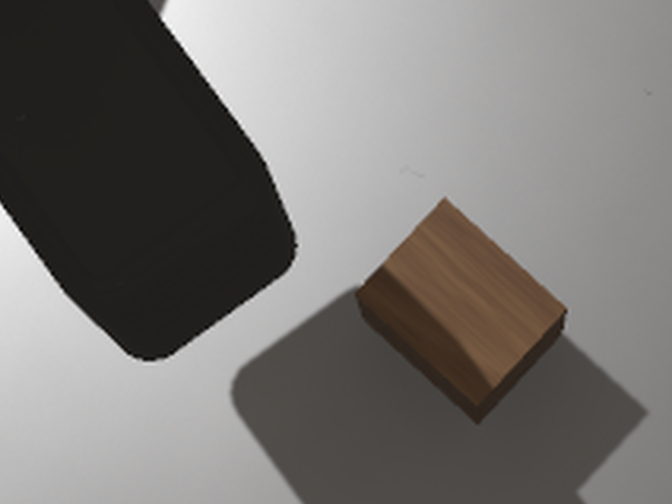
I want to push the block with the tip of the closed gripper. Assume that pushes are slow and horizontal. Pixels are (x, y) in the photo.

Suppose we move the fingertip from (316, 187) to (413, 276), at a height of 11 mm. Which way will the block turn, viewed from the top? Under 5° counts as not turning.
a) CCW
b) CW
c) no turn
c
